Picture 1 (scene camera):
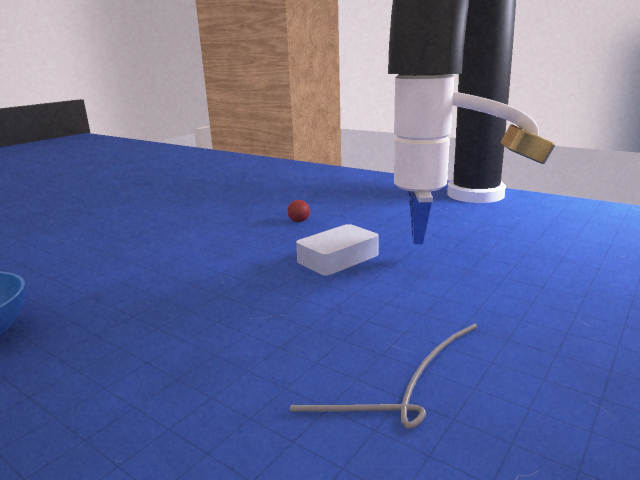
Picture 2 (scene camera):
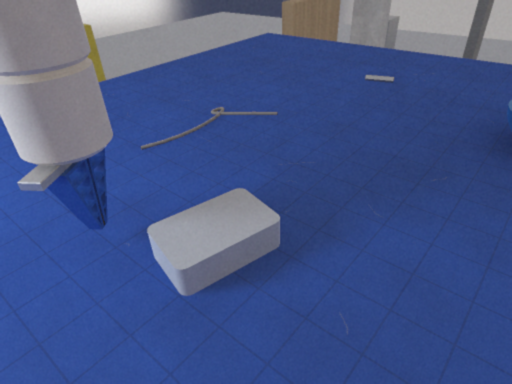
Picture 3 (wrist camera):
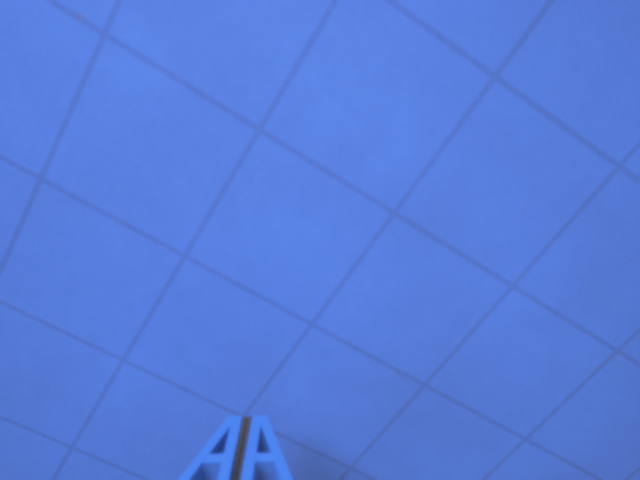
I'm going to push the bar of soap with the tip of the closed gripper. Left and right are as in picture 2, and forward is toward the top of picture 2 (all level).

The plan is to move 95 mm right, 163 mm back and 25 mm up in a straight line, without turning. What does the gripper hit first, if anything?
Nothing
